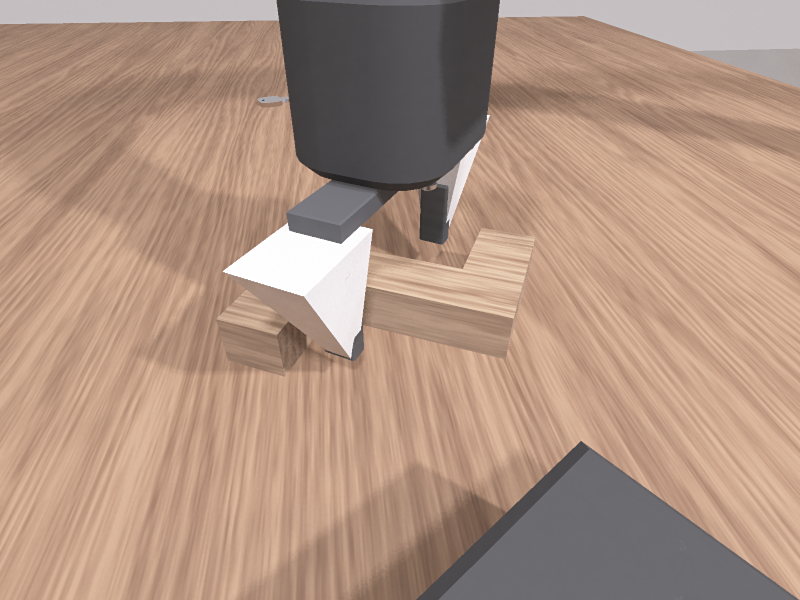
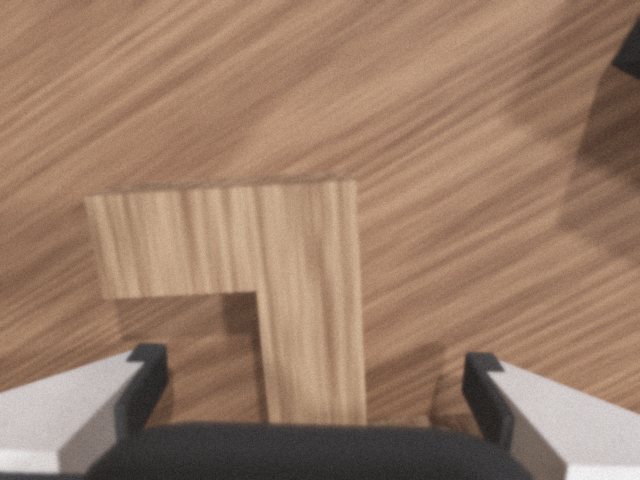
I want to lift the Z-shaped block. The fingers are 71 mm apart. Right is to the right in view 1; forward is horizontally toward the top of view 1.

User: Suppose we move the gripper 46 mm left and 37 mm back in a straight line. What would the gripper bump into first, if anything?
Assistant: The Z-shaped block
